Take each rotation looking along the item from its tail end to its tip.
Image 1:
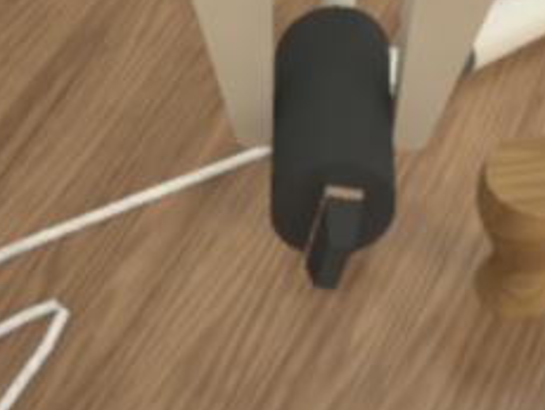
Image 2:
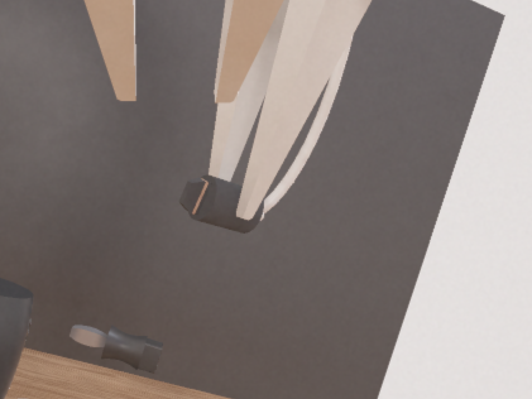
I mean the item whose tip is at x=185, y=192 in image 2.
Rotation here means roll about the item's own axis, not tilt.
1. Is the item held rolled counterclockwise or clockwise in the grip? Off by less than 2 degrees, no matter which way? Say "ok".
Counterclockwise
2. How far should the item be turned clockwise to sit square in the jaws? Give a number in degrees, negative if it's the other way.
9.7
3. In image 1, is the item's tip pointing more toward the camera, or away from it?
Toward
